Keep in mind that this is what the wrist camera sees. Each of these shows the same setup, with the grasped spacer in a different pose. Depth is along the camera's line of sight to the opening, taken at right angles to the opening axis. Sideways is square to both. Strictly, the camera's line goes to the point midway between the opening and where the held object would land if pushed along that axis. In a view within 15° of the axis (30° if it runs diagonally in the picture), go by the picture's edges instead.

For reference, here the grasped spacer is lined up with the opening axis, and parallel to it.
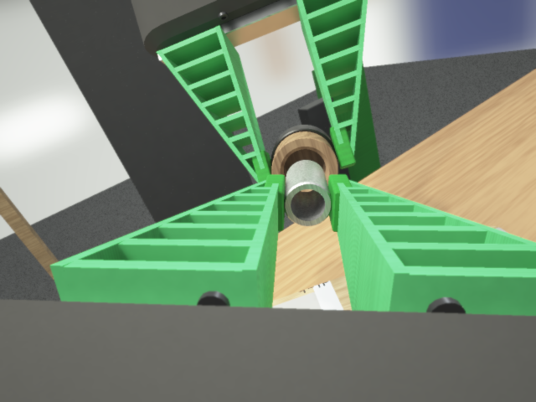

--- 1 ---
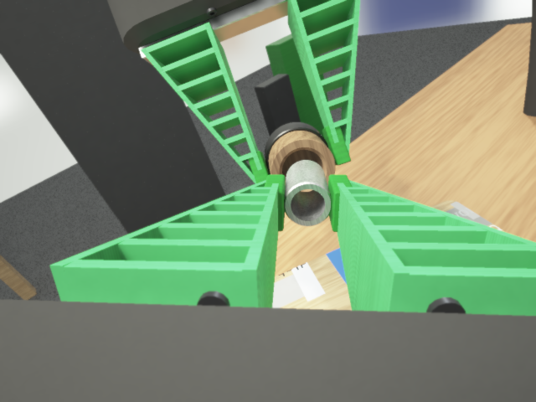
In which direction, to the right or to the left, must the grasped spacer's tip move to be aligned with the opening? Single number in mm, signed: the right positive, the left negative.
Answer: 0.6
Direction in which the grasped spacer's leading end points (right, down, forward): [0.08, -0.37, 0.93]
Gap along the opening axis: 15.5 mm

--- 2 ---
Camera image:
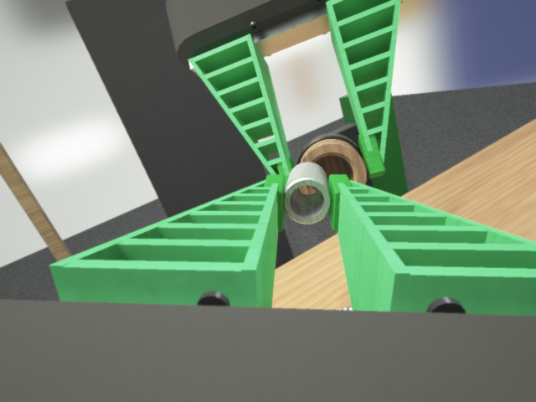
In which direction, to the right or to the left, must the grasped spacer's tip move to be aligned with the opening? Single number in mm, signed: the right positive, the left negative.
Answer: 10.9
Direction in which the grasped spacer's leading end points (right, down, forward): [0.12, -0.30, 0.95]
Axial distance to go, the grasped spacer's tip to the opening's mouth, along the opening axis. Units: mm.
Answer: Hard to tell from nearly end-on: roughly 2 to 19 mm. A side view would settle it.

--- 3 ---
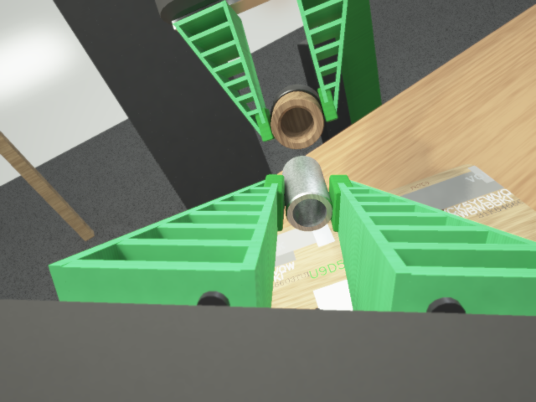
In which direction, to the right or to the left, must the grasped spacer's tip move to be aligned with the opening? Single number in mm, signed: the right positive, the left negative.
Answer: -1.9
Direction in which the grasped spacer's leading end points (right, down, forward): [0.00, -0.53, 0.85]
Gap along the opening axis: 66.3 mm

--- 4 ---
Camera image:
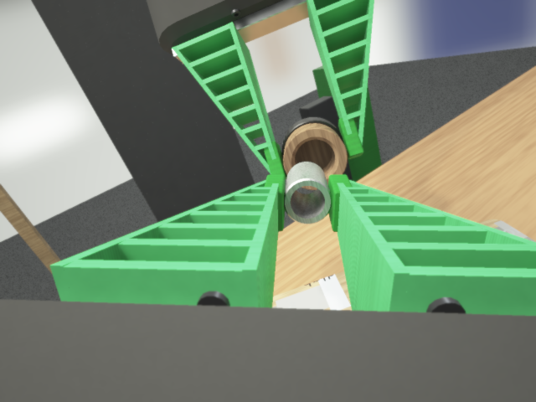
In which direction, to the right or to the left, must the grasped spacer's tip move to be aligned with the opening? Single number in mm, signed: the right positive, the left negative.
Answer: 5.8
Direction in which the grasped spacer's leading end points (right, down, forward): [0.09, -0.31, 0.95]
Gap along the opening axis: 22.5 mm

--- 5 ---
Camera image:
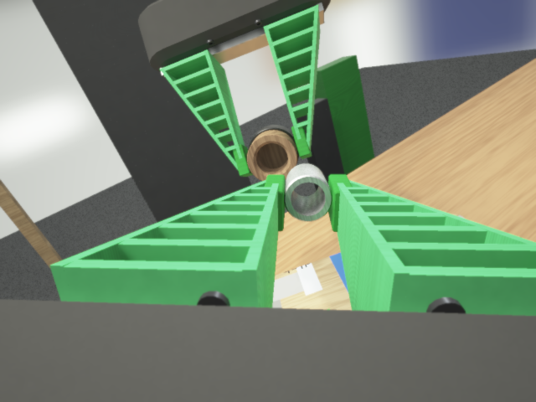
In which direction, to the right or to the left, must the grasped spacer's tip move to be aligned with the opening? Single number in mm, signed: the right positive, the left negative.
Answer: -19.7
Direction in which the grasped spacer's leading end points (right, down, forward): [0.08, -0.24, 0.97]
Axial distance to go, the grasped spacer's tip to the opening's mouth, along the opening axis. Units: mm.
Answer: Hard to tell at this size: roughly 56 to 79 mm. A closer look would help.

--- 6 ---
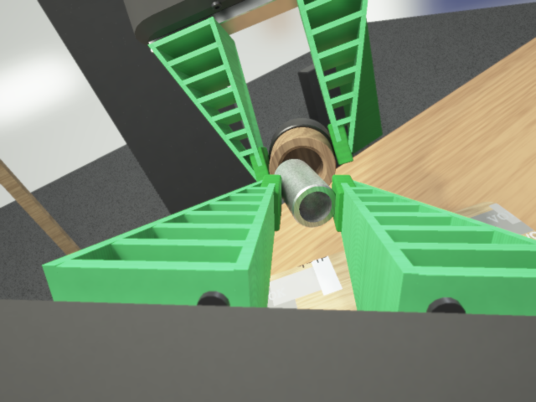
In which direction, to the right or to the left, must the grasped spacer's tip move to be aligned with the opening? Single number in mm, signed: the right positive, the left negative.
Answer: 4.6
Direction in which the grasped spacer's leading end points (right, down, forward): [-0.20, -0.41, 0.89]
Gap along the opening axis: 13.9 mm

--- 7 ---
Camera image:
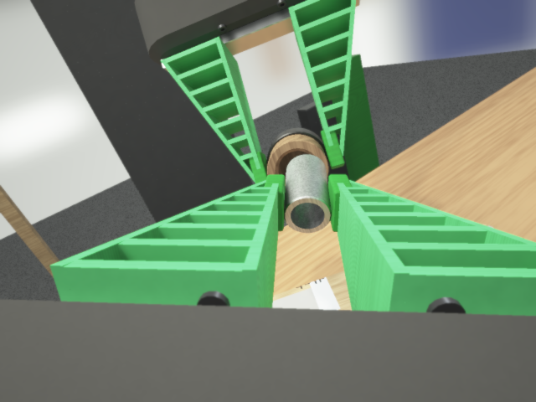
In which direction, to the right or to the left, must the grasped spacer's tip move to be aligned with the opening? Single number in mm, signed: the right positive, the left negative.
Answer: -4.1
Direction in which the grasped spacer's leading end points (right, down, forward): [0.08, -0.59, 0.80]
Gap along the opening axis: 26.7 mm
